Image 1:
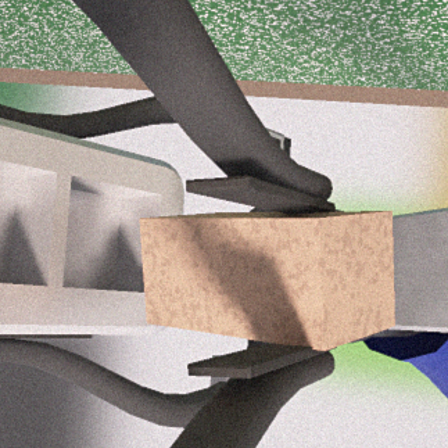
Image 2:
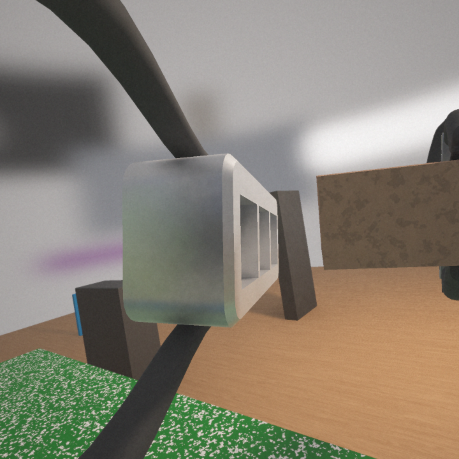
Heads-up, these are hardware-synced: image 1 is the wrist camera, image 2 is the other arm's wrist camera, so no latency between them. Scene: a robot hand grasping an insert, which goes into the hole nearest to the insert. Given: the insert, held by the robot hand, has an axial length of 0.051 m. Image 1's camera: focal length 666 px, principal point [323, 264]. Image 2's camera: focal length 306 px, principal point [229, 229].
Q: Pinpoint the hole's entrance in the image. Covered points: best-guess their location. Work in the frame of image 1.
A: [115, 237]

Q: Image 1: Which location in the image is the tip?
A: [184, 265]

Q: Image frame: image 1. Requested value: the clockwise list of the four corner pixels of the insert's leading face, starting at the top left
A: [139, 218], [218, 212], [223, 306], [146, 323]

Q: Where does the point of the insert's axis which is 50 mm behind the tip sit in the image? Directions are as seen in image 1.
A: [356, 276]

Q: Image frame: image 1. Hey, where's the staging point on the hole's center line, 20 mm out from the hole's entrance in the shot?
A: [166, 235]

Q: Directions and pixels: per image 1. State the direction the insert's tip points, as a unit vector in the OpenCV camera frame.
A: [-0.79, -0.04, 0.61]

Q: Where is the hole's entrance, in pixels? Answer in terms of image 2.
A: [250, 241]

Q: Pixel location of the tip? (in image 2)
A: [319, 217]

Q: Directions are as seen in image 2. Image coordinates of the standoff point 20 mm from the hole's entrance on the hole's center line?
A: [315, 240]

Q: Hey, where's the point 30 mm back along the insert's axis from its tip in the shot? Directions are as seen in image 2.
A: [439, 208]

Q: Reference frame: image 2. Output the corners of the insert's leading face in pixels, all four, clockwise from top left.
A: [316, 175], [317, 176], [323, 269], [321, 248]

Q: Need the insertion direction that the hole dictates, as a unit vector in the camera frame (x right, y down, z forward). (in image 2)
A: [-0.96, 0.02, 0.27]

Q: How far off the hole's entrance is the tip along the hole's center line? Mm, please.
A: 21.4 mm

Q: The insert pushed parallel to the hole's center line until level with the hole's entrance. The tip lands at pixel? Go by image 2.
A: [246, 220]

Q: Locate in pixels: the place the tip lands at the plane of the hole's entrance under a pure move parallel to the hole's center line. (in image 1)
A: [129, 265]

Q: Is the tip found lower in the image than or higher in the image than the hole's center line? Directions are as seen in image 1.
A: lower

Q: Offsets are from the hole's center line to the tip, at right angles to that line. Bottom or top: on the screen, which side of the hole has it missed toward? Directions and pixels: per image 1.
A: bottom

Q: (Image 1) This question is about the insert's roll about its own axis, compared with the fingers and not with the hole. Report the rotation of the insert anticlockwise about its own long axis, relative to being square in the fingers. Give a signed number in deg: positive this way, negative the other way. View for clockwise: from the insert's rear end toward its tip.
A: 7

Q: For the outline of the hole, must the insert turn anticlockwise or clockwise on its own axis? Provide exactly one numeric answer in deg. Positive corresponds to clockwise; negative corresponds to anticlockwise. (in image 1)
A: 12

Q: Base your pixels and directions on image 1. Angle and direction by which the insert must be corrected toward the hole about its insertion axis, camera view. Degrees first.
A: 12° clockwise

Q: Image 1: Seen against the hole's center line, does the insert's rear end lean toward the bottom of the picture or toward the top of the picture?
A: down

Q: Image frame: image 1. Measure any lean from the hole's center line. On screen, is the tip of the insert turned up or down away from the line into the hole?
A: up

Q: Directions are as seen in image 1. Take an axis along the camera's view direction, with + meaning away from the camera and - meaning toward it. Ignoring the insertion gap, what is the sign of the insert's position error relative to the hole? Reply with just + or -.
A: +

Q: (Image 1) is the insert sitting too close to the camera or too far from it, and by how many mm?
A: too far from the camera, 4.0 mm
